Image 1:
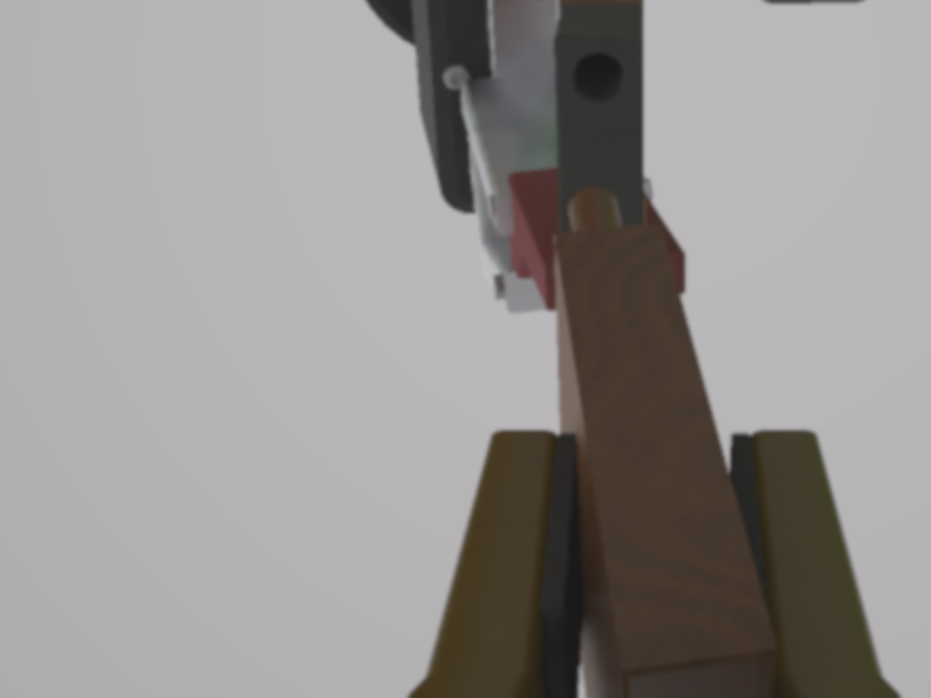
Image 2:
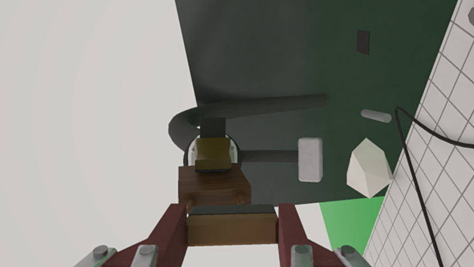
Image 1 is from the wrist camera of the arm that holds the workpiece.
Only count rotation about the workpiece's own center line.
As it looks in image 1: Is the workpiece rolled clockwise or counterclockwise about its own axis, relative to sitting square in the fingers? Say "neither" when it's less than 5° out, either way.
neither

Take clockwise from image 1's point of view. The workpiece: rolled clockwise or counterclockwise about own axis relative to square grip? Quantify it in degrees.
1° clockwise

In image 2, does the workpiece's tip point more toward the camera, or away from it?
Toward
